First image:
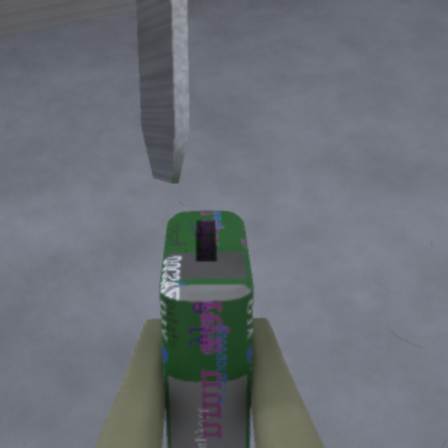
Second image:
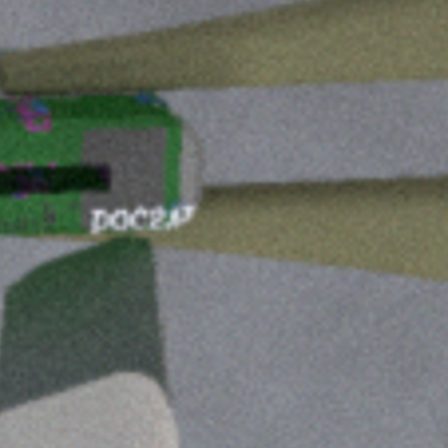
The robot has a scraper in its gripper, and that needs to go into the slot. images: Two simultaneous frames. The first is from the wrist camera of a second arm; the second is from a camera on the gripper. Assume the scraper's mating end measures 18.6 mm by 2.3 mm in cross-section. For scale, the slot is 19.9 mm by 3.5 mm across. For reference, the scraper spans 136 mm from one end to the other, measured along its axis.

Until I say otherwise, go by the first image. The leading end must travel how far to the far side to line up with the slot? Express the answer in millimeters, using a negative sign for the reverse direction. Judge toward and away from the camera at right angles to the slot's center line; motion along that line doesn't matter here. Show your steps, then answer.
The first image: leading end at x=165, y=180, slot at x=206, y=239
The second image: leading end at x=81, y=253, slot at x=34, y=180
Let g be the gap along the axis, d the offset away from the first image's camera, and s the offset to the right in the first image
s ≈ -6.5 mm
In the first image it looks 9.5 mm out along the axis: 0.93 g + 0.35 d + 0.01 s = 9.5
In the second image it looks -0.4 mm across the axis (right is positive): -0.84 d + 0.55 s = -0.4
Solving: g = 11.7 mm, d = -3.8 mm
Answer: 3.8
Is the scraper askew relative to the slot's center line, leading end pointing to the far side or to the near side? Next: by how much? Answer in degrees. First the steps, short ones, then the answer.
If it were straight, the scraper would be seen about 74° from end-on
It's seen about 85° from end-on
Its tail end leans 85 - 74 = 11° to the far side, so its leading end points to the near side
Answer: Near side, 11°
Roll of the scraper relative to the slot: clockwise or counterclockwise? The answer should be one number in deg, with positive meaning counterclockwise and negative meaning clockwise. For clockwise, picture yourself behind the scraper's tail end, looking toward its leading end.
20
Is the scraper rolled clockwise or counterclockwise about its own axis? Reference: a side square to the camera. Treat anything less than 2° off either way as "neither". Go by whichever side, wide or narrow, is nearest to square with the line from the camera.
Counterclockwise
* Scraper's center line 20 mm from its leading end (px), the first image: x=161, y=46
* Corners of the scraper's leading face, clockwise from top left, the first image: x=153, y=178, x=159, y=177, x=178, y=183, x=171, y=183
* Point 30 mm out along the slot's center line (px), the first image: x=203, y=55
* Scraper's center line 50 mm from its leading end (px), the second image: x=79, y=388
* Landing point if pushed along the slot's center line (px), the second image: x=64, y=229
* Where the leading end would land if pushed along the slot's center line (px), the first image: x=168, y=248
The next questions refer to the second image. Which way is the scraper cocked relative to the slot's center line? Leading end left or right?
Right
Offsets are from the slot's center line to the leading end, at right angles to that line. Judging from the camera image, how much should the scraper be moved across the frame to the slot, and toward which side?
3.9 mm toward the left
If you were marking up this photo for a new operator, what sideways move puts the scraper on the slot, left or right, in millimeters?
Left, 3.9 mm
